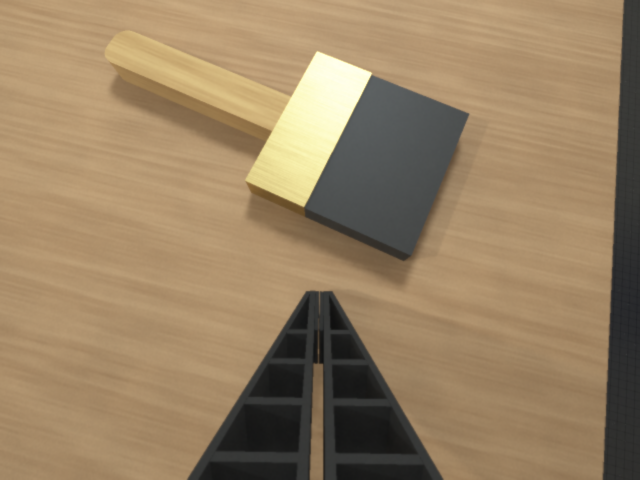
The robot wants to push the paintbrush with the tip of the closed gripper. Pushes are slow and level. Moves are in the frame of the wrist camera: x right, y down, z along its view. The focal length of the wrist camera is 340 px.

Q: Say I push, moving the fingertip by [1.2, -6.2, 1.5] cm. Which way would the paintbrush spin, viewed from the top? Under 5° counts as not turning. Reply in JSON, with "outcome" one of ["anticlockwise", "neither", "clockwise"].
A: {"outcome": "anticlockwise"}

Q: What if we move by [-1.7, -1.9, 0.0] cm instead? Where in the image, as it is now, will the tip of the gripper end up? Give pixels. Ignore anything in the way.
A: [275, 256]
